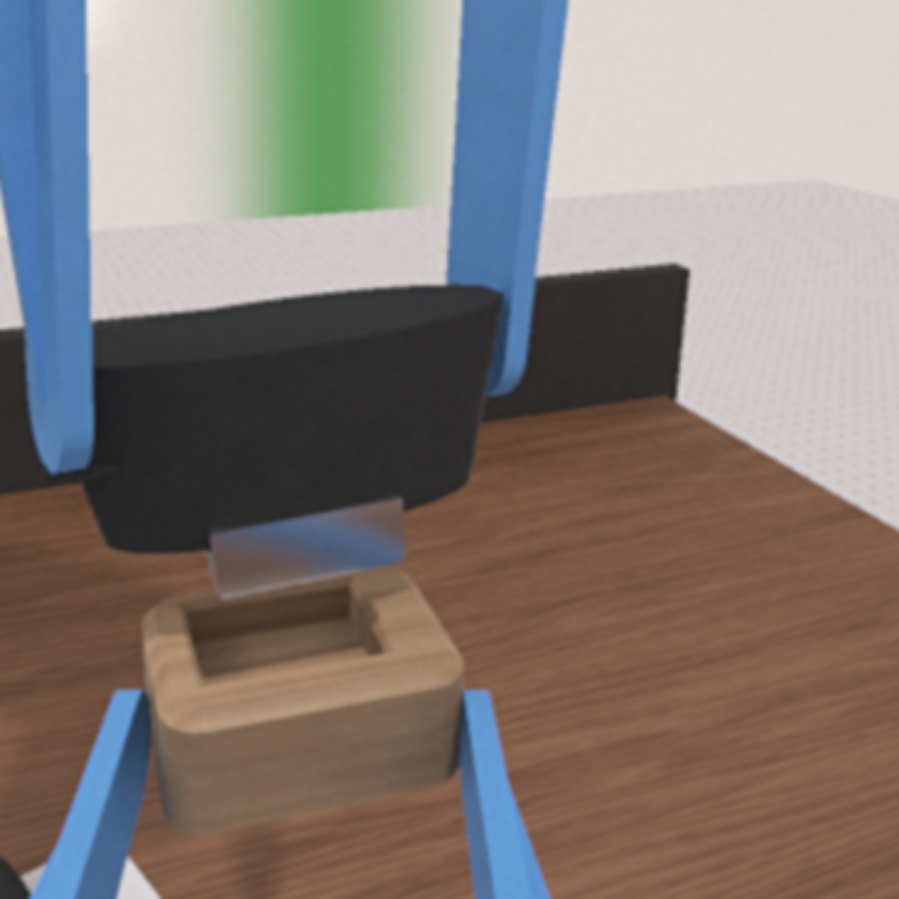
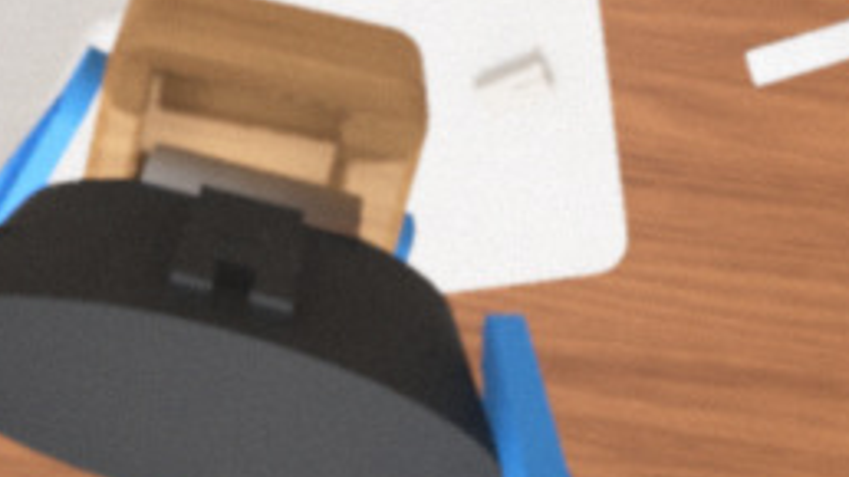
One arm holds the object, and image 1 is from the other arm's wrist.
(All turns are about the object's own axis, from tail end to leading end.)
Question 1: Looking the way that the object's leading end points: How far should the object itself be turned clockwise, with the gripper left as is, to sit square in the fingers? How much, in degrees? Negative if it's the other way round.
-14

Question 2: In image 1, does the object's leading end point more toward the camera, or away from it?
away

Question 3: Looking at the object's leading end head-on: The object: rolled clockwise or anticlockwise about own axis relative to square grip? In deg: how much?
anticlockwise, 14°

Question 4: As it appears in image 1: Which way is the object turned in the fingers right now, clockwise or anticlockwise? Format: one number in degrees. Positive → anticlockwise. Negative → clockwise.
-14
